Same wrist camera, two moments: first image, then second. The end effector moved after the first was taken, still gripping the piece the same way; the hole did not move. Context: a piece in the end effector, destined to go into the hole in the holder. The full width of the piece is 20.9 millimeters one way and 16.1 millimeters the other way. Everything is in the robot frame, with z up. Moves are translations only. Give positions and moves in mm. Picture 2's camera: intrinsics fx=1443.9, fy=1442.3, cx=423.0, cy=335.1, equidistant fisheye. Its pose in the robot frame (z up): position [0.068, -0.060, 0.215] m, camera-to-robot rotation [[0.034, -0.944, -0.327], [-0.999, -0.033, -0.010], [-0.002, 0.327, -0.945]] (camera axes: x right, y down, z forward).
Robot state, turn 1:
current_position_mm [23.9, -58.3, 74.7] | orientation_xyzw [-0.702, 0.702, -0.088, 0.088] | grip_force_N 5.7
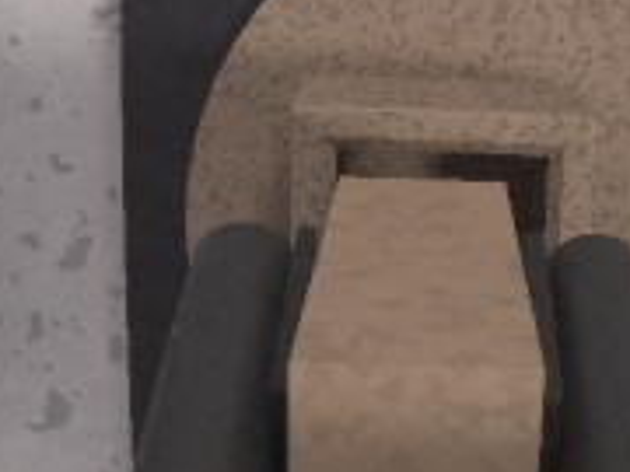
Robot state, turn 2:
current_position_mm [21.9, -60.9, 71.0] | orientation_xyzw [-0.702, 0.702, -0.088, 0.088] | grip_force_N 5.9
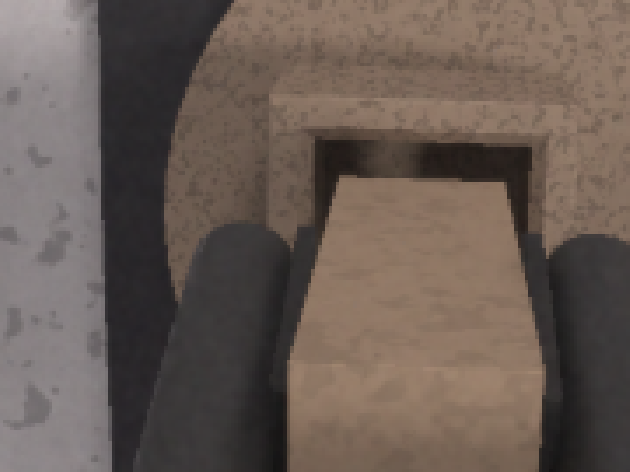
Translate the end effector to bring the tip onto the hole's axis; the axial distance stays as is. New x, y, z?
[22.9, -60.9, 71.0]

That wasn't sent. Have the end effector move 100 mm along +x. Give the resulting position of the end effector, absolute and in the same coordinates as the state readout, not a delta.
[121.9, -60.9, 71.0]
